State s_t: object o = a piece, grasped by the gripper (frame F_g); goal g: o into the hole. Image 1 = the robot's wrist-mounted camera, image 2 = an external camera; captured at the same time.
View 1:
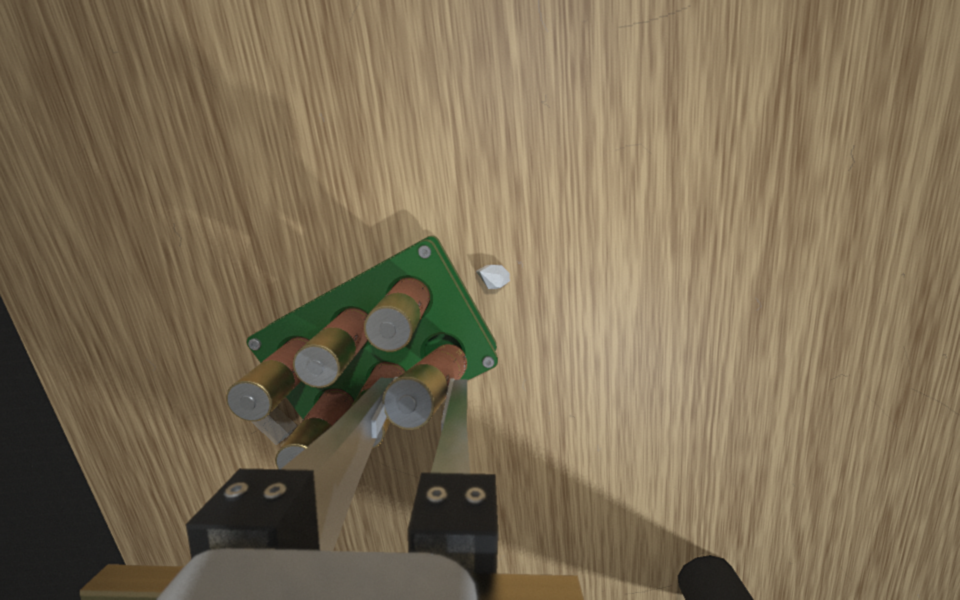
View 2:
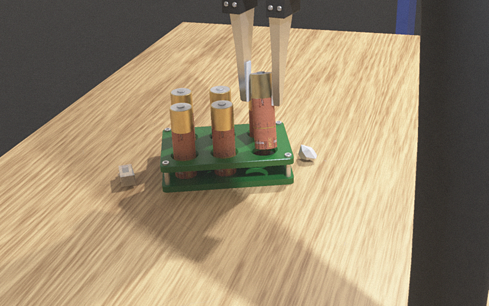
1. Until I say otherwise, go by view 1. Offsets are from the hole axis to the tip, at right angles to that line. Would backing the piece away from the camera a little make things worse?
Yes

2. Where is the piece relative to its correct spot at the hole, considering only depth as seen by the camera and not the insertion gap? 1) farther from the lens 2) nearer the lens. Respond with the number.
1

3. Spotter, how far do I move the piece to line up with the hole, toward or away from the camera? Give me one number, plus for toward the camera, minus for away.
+2.6 mm

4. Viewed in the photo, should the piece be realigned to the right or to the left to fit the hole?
Left

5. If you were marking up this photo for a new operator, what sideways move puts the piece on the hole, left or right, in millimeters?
Left, 4.6 mm

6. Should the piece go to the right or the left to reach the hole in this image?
The left

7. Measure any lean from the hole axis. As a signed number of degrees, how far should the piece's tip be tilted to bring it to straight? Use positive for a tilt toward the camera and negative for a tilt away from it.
+10.3°

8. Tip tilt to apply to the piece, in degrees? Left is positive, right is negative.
+10.5°

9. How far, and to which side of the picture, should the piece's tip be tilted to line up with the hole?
10.5° to the left

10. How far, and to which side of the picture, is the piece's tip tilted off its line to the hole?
10.5° to the right
